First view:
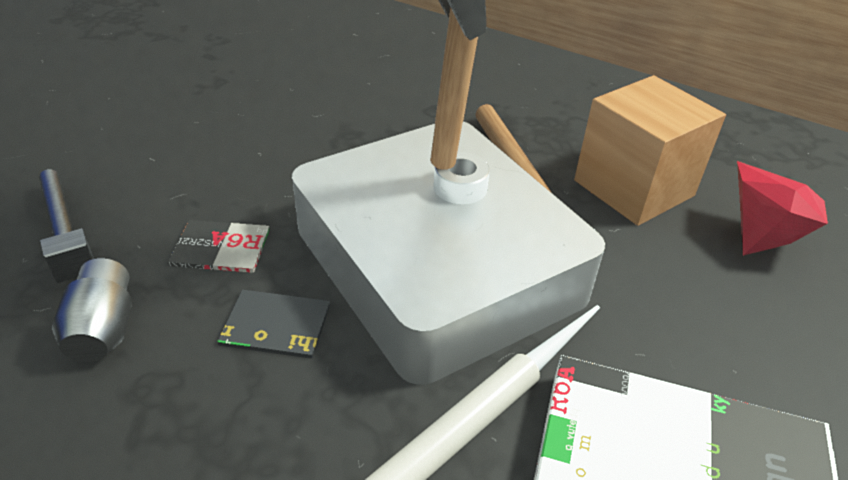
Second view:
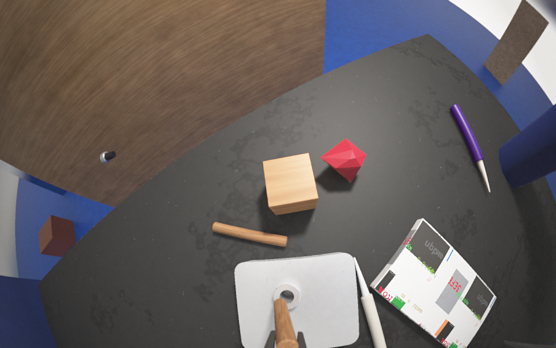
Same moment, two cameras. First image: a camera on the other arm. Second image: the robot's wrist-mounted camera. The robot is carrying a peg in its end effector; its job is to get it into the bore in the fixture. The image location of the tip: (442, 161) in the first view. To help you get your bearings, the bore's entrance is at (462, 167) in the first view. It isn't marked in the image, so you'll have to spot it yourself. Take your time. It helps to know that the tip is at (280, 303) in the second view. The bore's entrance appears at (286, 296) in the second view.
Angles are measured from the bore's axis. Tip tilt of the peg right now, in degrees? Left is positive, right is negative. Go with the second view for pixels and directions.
+9°
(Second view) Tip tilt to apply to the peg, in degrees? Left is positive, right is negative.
-9°
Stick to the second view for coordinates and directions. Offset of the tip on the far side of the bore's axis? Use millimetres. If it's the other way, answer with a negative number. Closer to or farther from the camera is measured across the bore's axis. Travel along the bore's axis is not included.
7
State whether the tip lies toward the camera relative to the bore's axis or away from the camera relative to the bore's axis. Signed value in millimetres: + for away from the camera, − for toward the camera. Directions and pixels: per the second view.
7
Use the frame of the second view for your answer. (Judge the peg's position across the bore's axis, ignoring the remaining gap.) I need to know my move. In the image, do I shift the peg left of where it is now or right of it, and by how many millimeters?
Right of it, 3 mm
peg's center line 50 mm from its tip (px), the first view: (461, 43)
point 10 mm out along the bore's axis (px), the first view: (464, 143)
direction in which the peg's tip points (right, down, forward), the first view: [-0.09, 0.63, 0.77]
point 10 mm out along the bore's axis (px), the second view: (285, 300)
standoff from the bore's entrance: 1 mm
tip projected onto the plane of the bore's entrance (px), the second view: (280, 303)
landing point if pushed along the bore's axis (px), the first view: (442, 163)
